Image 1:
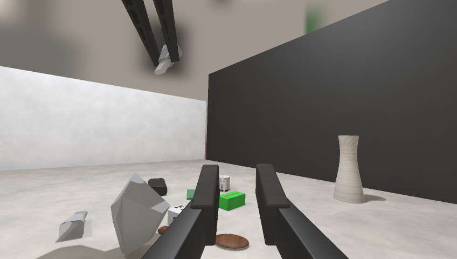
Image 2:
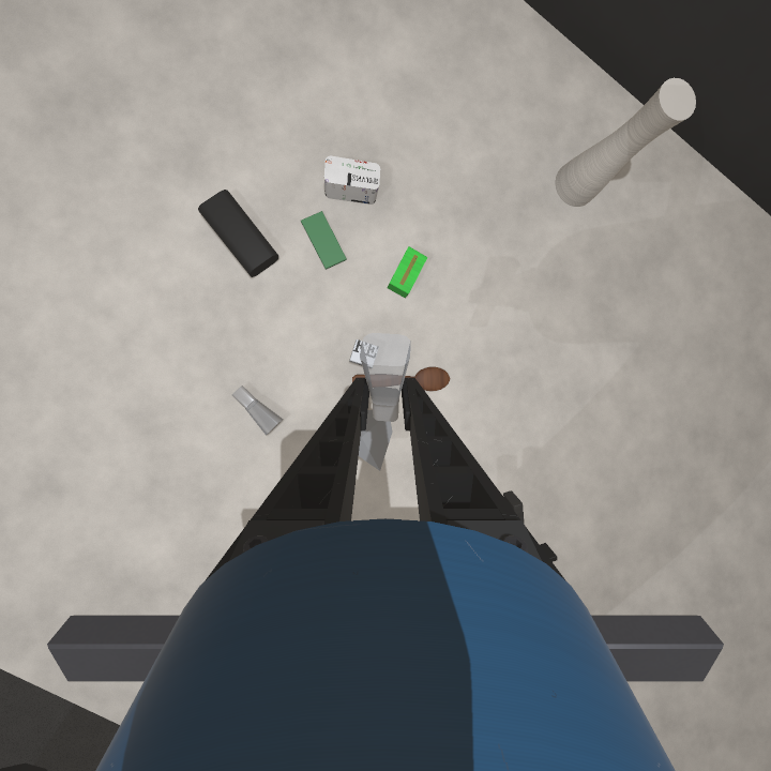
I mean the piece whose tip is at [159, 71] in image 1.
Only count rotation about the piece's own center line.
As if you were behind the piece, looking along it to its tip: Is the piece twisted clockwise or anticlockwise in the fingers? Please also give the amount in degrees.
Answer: 5° clockwise
